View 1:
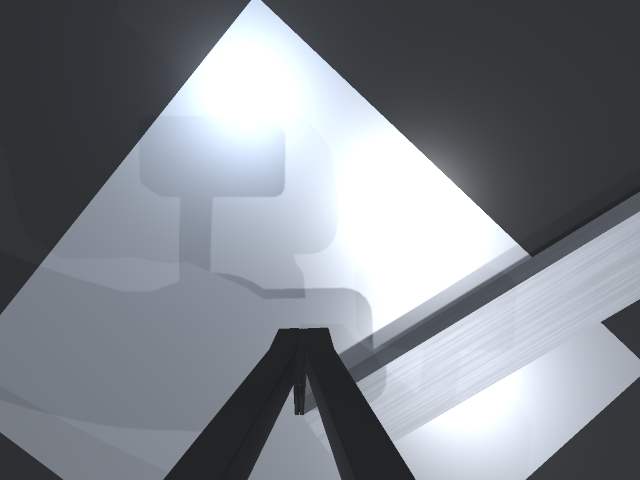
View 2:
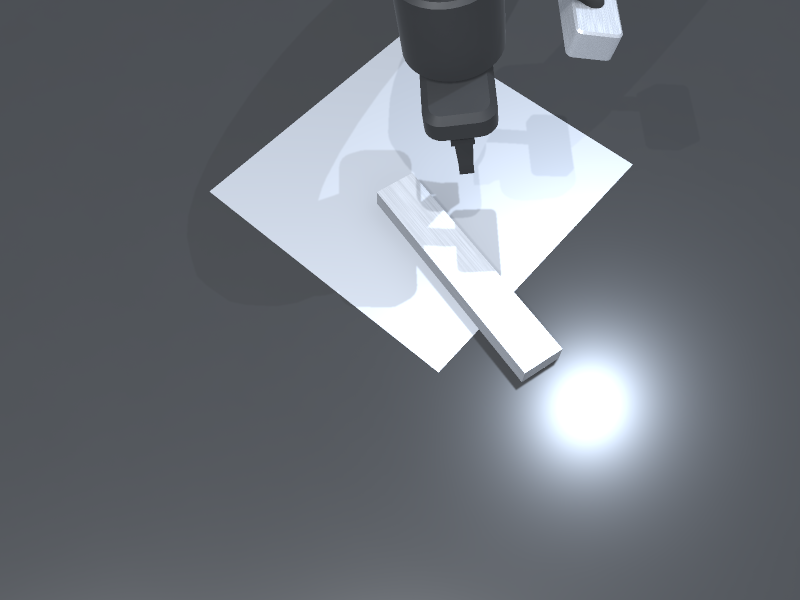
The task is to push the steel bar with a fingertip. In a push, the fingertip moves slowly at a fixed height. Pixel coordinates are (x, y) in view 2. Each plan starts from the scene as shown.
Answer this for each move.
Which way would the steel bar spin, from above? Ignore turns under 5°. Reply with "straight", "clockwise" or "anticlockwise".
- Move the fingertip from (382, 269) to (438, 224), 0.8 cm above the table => clockwise
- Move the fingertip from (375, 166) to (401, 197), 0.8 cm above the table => straight
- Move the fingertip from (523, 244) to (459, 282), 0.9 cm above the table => clockwise
